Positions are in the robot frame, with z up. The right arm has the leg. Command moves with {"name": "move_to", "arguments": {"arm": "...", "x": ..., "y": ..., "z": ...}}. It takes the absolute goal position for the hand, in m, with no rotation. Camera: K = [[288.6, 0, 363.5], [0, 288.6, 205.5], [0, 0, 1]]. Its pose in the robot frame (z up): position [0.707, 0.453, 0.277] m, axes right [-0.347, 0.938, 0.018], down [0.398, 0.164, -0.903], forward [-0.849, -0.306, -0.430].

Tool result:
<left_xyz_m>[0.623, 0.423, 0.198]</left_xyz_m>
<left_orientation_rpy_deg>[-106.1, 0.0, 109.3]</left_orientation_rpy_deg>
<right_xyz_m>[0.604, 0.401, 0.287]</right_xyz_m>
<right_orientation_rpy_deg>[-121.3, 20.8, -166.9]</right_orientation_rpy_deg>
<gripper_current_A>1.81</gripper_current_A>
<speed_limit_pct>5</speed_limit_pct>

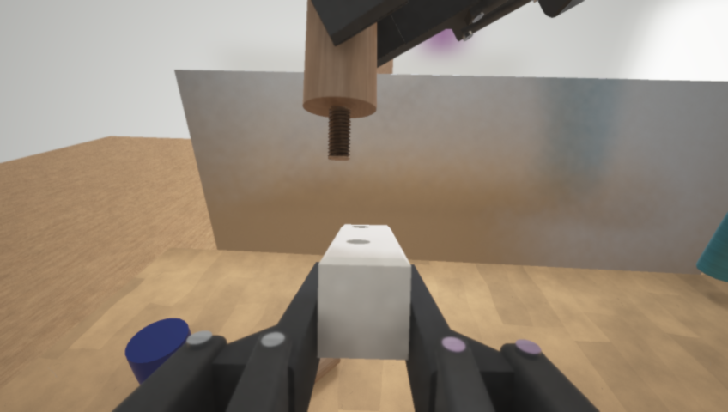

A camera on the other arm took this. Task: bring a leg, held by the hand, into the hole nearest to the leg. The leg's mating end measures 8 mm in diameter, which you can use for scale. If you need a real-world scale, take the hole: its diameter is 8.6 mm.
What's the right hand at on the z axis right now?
0.287 m

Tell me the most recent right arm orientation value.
[-121.3, 20.8, -166.9]
